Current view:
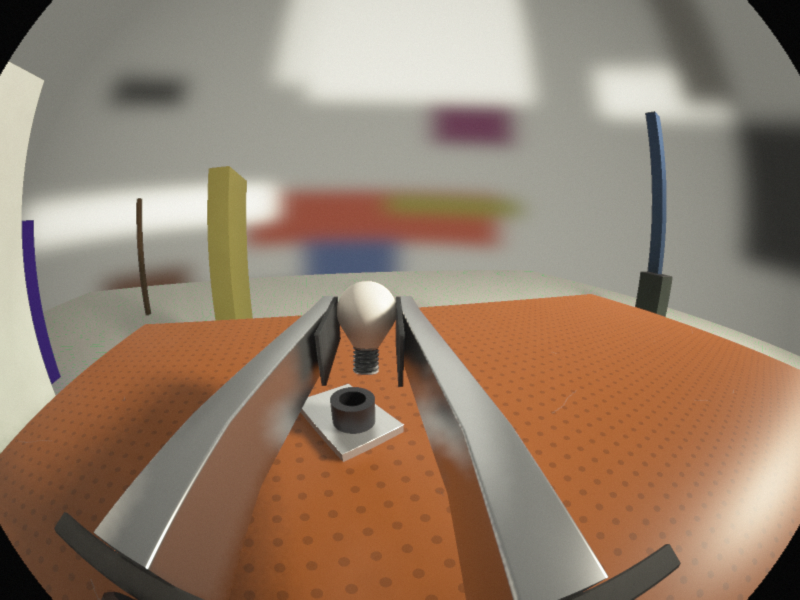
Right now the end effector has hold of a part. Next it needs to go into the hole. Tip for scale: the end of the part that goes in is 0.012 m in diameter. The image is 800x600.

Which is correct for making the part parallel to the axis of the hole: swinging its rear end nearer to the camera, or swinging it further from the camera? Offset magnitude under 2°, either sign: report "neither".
nearer
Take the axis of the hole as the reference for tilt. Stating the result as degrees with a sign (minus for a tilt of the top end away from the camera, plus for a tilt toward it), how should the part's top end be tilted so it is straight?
+11°
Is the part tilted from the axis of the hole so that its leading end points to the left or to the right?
left
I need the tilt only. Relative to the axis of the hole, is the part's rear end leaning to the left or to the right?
right
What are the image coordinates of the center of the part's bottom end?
(365,371)
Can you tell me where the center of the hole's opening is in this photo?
(352,398)
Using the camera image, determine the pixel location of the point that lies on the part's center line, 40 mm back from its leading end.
(367,282)
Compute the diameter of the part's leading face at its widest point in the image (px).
25 px
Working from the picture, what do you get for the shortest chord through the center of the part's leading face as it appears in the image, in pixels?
8 px
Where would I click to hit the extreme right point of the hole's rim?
(366,398)
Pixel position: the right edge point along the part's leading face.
(378,371)
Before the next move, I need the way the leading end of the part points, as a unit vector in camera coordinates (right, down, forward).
[-0.03, 1.00, 0.06]
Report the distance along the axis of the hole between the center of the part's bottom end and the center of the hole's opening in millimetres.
13.6 mm
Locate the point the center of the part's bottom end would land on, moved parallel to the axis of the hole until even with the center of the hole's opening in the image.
(366,396)
